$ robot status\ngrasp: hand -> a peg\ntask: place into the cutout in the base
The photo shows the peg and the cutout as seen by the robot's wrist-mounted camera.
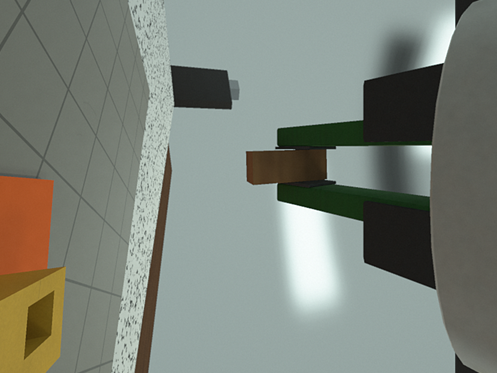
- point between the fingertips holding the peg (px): (288, 163)
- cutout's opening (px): (40, 321)
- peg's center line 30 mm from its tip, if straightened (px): (319, 164)
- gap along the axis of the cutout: 61.1 mm
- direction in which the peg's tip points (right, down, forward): [-0.92, 0.02, -0.38]
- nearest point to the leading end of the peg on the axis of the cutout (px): (252, 282)

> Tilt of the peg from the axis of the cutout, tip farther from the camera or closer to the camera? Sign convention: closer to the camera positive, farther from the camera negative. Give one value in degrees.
2

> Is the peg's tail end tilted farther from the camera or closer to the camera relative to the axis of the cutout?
farther

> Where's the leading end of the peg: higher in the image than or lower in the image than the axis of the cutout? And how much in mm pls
higher, 41.9 mm

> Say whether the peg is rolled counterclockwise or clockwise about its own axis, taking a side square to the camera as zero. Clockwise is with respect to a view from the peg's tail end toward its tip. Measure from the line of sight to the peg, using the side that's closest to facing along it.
counterclockwise

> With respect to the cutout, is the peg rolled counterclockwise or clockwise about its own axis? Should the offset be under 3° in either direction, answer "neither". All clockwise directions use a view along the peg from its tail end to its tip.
counterclockwise
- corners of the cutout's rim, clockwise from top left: (28, 307), (54, 290), (51, 334), (23, 360)

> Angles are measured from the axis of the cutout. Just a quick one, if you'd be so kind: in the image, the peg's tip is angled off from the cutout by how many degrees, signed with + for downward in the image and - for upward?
+2°
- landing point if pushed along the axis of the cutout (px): (48, 174)
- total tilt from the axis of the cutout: 3°
